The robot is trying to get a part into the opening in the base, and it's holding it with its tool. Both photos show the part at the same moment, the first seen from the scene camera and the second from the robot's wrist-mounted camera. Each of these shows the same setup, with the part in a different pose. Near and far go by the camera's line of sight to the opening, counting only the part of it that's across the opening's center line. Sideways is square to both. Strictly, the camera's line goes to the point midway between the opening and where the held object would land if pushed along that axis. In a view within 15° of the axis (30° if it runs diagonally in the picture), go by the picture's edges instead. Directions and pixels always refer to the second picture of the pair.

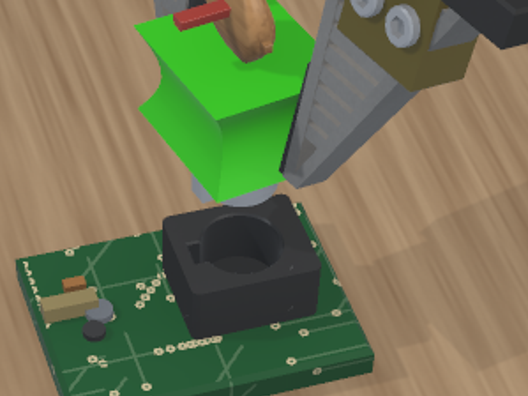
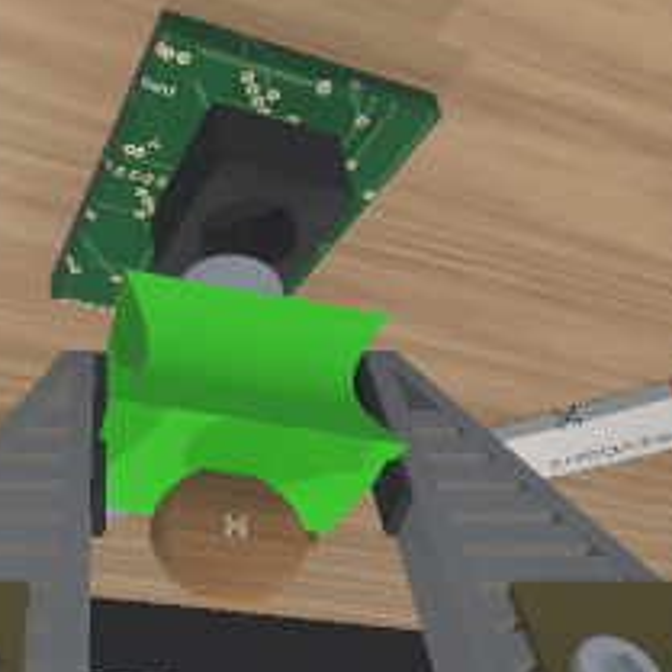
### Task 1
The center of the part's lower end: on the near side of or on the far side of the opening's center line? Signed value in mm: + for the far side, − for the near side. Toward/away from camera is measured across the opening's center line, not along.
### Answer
-3

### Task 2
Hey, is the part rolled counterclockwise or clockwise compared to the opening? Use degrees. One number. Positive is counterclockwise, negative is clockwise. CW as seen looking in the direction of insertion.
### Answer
+10

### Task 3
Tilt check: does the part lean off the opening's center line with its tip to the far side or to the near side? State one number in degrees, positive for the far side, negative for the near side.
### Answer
+2
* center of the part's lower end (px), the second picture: (230, 288)

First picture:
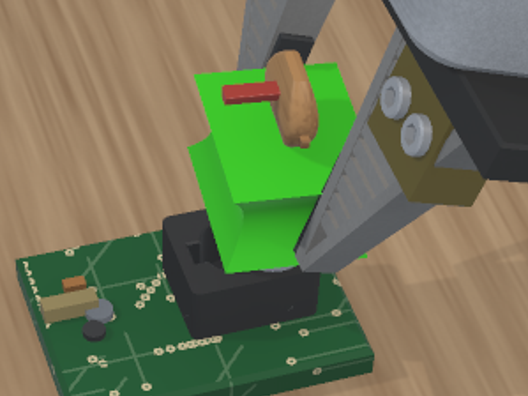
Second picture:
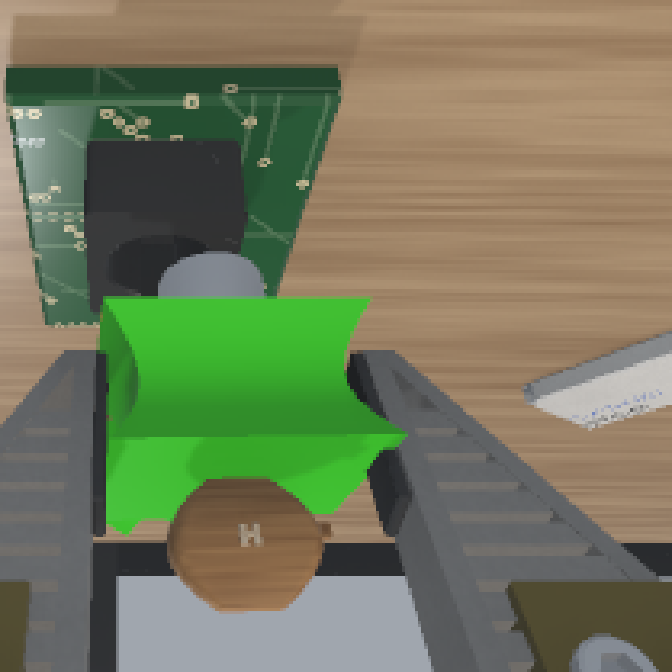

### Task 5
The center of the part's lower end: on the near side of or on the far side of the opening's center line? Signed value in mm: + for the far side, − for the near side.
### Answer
-3

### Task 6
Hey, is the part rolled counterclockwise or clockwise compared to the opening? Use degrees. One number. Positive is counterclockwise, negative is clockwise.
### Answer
-5

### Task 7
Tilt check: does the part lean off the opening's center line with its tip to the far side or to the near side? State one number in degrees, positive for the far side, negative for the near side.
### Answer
+2
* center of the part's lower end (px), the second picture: (208, 281)

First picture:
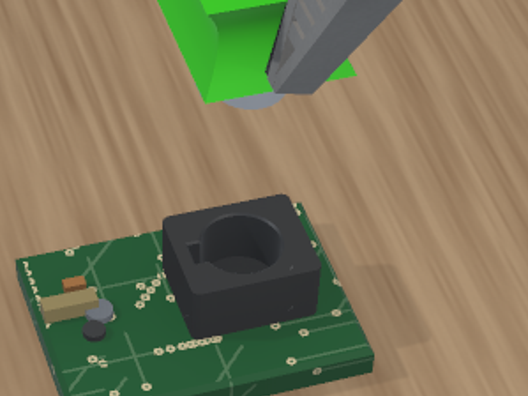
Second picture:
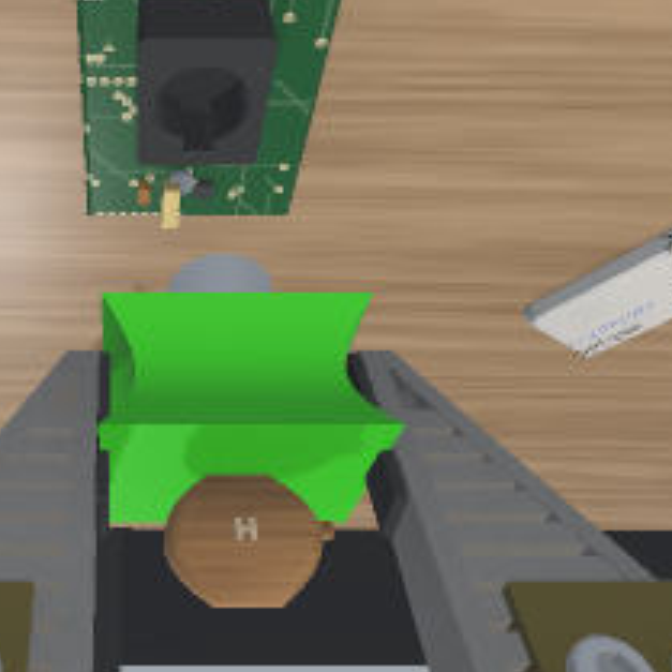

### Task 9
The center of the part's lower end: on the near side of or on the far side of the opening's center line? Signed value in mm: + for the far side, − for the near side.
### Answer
0

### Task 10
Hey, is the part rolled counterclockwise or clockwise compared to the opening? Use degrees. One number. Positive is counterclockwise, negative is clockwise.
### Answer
0

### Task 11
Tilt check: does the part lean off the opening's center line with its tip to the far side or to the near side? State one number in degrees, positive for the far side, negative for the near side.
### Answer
0
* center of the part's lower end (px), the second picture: (218, 286)

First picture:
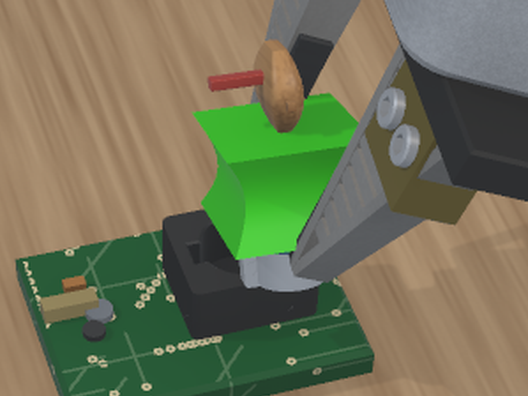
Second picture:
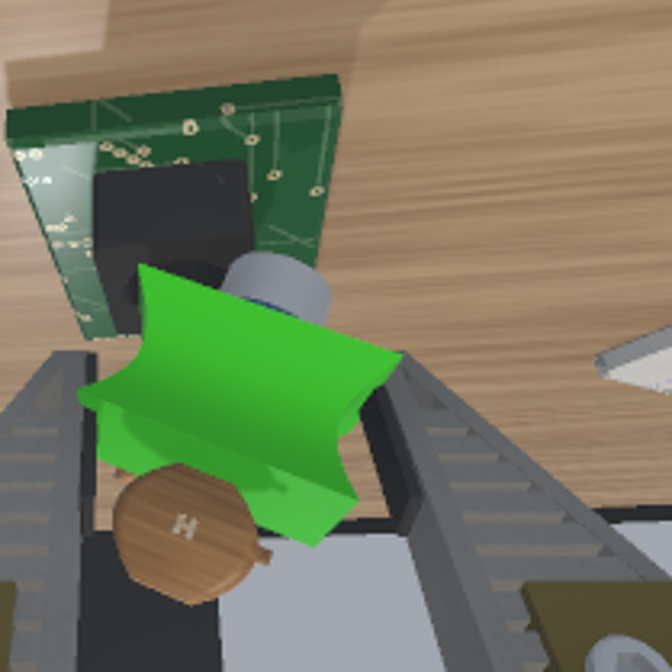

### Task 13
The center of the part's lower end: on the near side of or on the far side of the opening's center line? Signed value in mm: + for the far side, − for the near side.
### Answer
-4

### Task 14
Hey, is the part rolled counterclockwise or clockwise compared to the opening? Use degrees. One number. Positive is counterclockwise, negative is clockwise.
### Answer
-5
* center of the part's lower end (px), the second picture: (281, 282)

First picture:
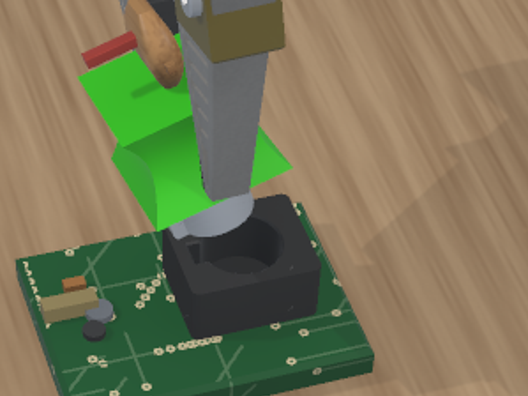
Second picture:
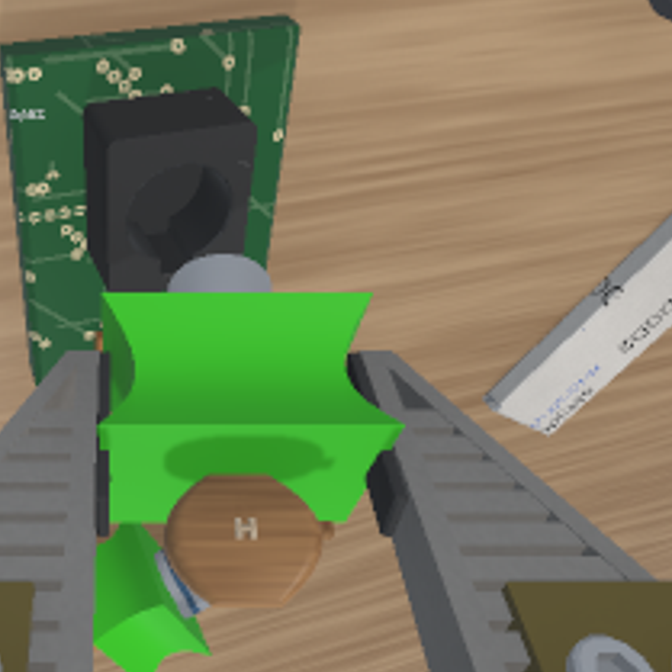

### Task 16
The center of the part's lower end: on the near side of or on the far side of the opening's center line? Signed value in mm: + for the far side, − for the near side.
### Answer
+5

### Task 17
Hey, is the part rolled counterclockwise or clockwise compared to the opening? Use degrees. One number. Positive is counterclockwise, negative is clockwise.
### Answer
+2

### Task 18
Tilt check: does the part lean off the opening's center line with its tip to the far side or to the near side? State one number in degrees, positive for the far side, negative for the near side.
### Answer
-5
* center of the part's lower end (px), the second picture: (218, 286)

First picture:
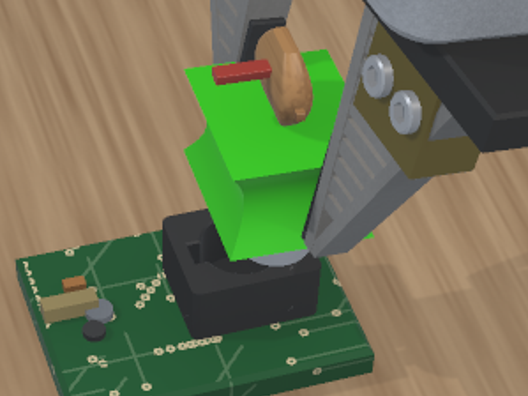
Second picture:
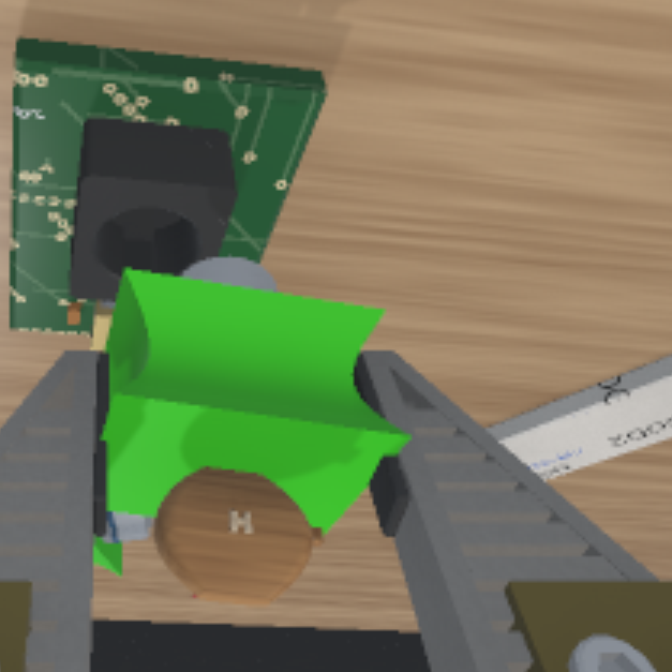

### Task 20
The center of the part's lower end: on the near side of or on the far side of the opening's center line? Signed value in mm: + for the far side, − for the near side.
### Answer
0

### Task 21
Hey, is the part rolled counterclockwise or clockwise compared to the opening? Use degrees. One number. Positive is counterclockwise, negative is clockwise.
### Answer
-2

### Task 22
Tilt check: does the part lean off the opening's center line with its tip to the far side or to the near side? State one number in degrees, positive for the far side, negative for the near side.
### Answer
+2
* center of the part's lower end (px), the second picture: (225, 290)
